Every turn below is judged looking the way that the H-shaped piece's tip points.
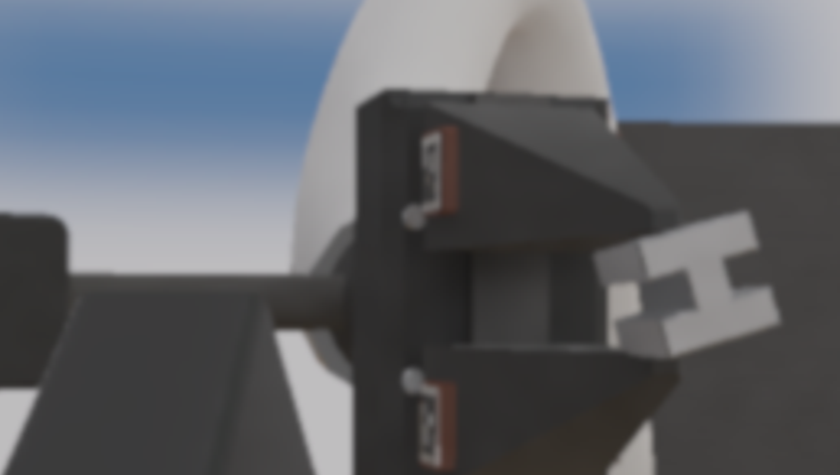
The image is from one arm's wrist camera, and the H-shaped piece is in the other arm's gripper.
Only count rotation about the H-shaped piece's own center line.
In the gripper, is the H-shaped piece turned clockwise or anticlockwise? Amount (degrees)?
Clockwise, 16 deg
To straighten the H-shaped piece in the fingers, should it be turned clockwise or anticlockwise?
Anticlockwise
